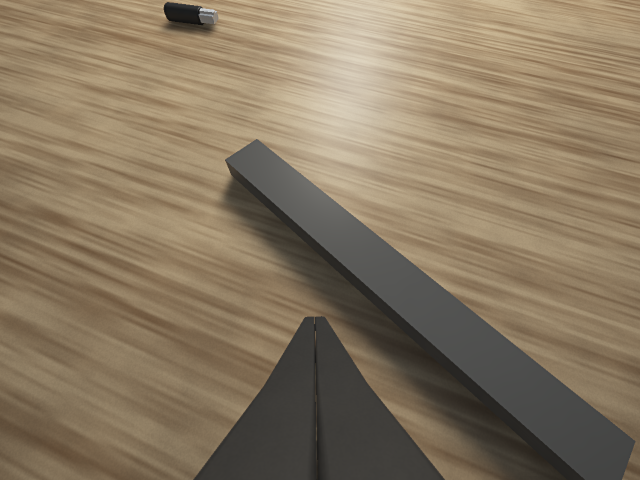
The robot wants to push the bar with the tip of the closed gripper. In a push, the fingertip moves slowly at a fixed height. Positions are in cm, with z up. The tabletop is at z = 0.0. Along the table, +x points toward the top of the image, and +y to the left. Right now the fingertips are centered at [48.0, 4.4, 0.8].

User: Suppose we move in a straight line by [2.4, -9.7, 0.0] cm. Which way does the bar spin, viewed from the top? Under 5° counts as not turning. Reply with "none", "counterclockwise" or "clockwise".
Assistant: counterclockwise

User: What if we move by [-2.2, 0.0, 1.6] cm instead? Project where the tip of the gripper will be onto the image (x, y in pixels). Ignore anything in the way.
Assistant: [314, 365]

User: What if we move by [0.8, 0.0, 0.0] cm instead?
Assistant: [315, 304]

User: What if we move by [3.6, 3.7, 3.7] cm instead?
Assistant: [234, 223]
